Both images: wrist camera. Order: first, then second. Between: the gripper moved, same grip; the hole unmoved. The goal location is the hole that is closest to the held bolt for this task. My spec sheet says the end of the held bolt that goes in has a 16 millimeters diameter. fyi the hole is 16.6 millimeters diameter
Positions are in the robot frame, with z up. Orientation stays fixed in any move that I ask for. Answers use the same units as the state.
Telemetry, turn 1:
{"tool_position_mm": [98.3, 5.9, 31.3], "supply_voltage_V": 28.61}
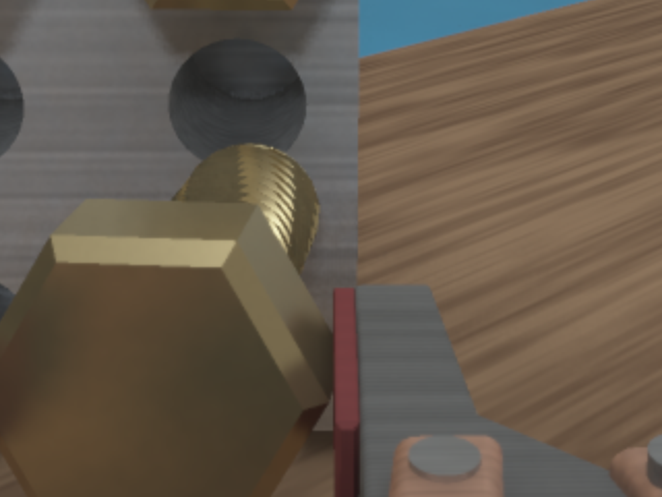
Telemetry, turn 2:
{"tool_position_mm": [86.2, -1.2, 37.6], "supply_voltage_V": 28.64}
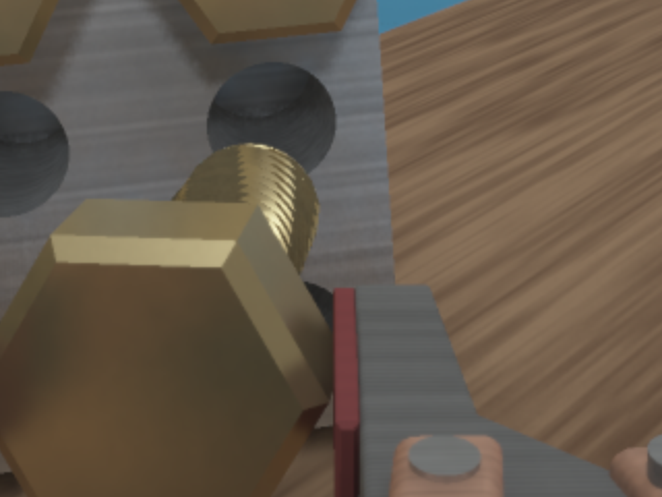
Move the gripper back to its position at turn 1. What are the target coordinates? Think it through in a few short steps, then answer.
Now at [86.2, -1.2, 37.6]
Move by [12.1, 7.1, -6.3]
x: 86.2 + 12.1 = 98.3
y: -1.2 + 7.1 = 5.9
z: 37.6 - 6.3 = 31.3
Final answer: [98.3, 5.9, 31.3]
